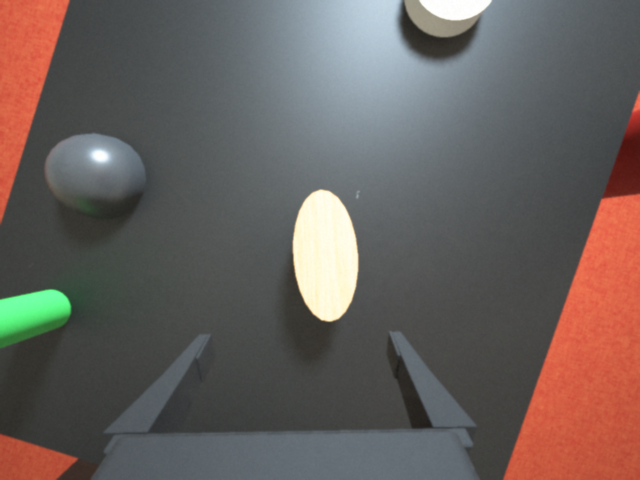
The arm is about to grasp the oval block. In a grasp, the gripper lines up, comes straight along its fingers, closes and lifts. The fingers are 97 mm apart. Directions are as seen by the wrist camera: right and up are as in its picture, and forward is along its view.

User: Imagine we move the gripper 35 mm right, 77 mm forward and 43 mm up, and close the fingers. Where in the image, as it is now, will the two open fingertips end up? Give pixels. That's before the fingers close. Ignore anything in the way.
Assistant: (291, 258) and (405, 257)

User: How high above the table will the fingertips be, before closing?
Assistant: 15 mm

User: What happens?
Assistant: It's held firmly, and lifts cleanly.
